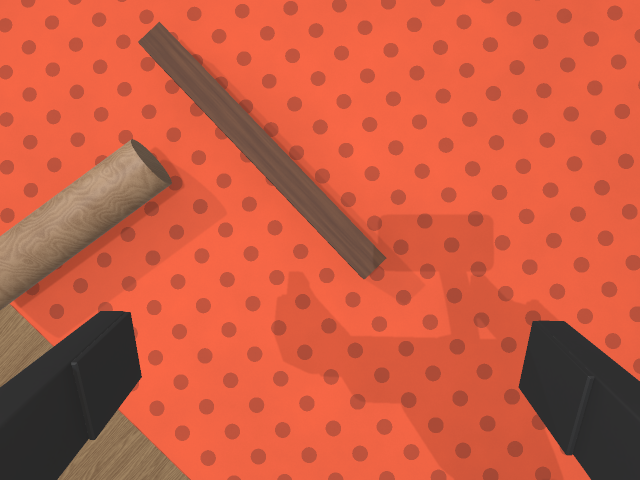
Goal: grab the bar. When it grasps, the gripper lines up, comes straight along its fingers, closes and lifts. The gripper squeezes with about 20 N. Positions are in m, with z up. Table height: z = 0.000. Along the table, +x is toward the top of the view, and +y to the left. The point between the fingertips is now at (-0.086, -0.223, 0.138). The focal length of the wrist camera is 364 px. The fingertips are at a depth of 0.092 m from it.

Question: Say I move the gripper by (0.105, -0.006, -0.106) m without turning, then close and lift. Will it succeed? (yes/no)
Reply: no

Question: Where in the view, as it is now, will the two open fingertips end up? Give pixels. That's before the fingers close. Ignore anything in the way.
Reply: (252, 107) and (429, 108)

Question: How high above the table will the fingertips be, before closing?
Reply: 0.031 m

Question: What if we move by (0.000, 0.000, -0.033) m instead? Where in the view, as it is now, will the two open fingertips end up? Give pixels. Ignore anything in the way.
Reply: (186, 321) and (473, 327)

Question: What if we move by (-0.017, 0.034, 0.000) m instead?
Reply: (4, 409) and (386, 420)

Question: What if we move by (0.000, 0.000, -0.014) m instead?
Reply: (162, 333) and (498, 341)

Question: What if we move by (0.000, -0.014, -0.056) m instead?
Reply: (243, 310) and (486, 316)

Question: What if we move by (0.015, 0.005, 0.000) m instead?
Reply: (118, 286) and (502, 294)

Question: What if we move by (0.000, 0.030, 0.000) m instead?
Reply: (22, 344) and (403, 353)
